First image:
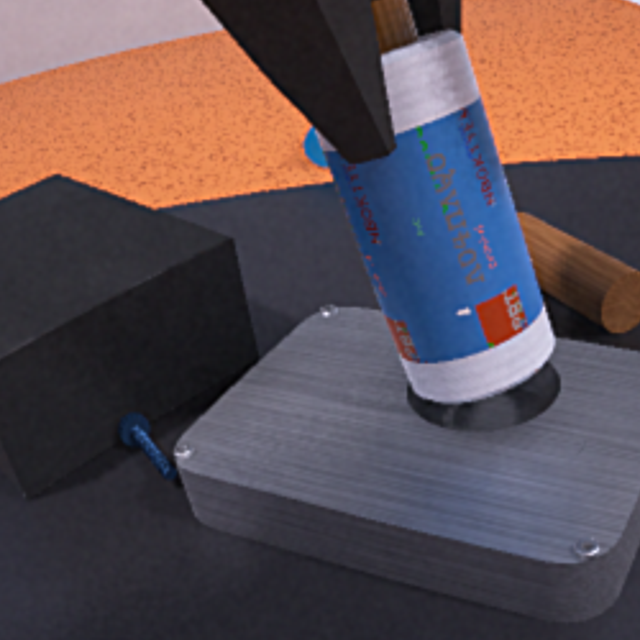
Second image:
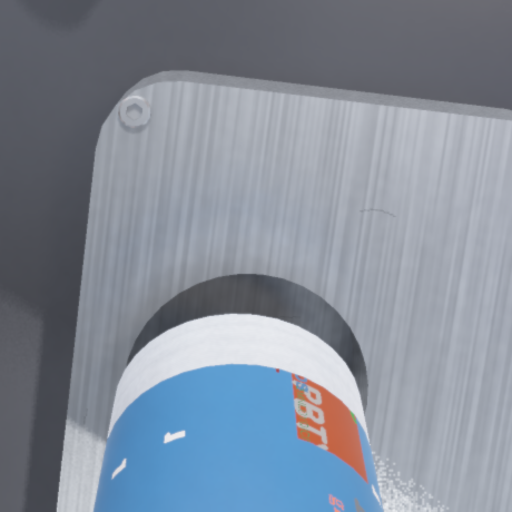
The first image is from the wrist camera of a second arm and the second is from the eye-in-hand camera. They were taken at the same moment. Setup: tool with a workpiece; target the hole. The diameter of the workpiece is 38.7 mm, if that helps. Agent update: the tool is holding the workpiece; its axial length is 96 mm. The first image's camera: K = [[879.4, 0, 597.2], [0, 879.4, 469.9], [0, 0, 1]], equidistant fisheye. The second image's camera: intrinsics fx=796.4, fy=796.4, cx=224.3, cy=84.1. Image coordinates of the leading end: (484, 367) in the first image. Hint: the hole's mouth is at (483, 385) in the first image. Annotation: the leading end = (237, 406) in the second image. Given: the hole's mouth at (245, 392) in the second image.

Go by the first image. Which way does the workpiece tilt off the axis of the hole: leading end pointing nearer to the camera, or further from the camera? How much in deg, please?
nearer, 7 deg
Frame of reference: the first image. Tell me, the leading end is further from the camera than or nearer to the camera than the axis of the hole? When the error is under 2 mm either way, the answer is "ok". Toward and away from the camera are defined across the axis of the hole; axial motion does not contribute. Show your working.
The first image: leading end at (484, 367), hole at (483, 385)
The second image: leading end at (237, 406), hole at (245, 392)
Let g be the gap along the axis, d the offset away from the first image's camera, and s the offset to the right in the first image
s ≈ 0.7 mm
In the first image it looks 4.8 mm out along the axis: 0.83 g + 0.55 d = 4.8
In the second image it looks -1.6 mm across the axis (right is positive): -0.98 d - 0.22 s = -1.6
Solving: g = 4.8 mm, d = 1.5 mm
Final answer: ok
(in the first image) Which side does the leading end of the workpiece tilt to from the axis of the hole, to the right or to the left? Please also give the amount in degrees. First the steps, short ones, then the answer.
Leading end at (484, 367)
50 mm back along its center line: (423, 187)
If it were straight, that would be at (472, 185)
The difference has a component of 50.1 px to the left
At about 4.27 px/mm, that's 50.1 / 4.27 = 11.7 mm
Its back end leans asin(11.7 / 50) = 14° that way, so its leading end points to the right
Final answer: right, 14 deg
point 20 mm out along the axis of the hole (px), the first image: (478, 318)
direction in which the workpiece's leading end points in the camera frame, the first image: [0.24, 0.80, 0.55]
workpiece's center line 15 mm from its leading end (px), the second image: (237, 485)
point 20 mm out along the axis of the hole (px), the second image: (254, 463)
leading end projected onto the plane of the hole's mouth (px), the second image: (236, 391)
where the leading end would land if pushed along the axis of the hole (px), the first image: (485, 382)
